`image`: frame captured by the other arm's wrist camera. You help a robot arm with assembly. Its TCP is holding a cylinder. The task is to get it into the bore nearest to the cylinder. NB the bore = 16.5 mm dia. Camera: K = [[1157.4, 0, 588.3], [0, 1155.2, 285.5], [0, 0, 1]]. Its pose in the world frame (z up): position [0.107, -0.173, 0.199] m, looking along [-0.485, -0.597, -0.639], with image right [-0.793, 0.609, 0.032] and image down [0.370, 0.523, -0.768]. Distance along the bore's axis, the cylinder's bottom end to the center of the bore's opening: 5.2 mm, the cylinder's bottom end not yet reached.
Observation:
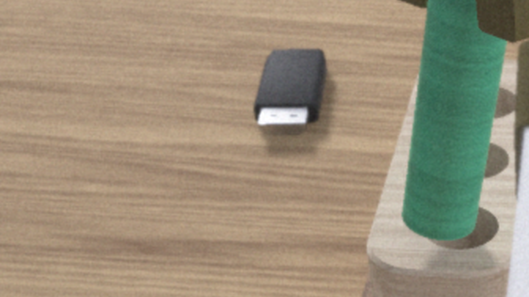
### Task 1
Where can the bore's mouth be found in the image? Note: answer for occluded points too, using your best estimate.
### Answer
(461, 226)

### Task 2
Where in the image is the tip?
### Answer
(438, 218)

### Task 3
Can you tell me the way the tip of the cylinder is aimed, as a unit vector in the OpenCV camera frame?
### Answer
[-0.20, 0.77, 0.61]

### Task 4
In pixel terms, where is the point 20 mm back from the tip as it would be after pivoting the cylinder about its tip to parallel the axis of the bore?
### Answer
(433, 138)

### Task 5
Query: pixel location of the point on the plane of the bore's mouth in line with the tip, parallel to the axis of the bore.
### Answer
(440, 237)

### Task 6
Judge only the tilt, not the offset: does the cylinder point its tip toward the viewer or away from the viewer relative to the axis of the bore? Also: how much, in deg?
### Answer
0 degrees

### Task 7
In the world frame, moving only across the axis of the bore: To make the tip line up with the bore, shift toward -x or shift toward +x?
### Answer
-x

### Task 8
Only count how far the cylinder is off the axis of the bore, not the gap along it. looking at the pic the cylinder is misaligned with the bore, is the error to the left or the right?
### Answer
to the left

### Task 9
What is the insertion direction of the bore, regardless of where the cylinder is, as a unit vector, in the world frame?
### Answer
[0.00, 0.00, -1.00]

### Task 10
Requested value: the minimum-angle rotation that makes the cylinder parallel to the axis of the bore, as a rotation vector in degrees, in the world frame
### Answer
[5, 8, 0]

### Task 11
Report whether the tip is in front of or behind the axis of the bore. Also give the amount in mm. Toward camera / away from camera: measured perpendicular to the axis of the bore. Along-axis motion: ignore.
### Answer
3.6 mm in front

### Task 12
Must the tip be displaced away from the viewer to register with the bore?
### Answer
yes

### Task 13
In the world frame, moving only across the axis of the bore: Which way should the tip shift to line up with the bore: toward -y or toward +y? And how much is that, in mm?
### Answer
0.8 mm -y
